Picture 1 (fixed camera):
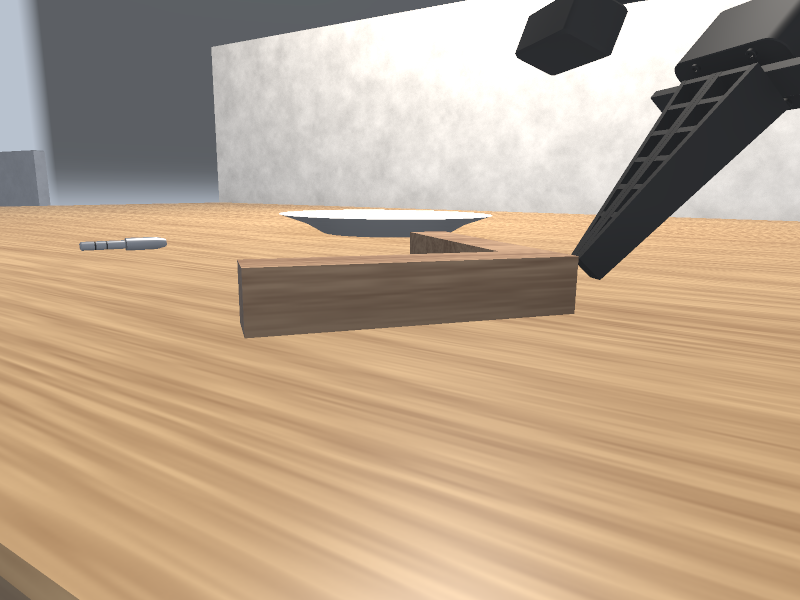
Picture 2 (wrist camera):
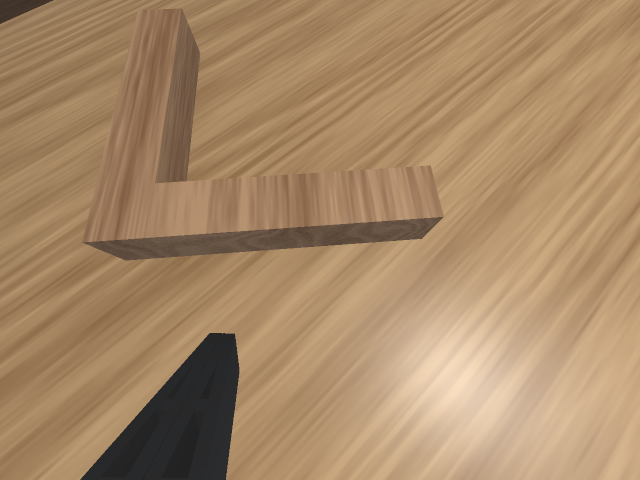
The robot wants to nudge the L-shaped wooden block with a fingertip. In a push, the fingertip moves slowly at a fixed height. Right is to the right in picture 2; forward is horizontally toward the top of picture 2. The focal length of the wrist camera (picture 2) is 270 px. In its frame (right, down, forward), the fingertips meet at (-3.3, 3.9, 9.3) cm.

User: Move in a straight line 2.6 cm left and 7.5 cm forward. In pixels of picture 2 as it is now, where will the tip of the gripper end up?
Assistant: (186, 168)

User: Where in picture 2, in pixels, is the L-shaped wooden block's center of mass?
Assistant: (216, 161)

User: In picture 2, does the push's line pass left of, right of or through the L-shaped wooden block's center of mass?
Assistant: Left of it

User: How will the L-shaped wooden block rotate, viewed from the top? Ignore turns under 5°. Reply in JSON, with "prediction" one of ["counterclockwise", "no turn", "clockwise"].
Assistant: {"prediction": "clockwise"}
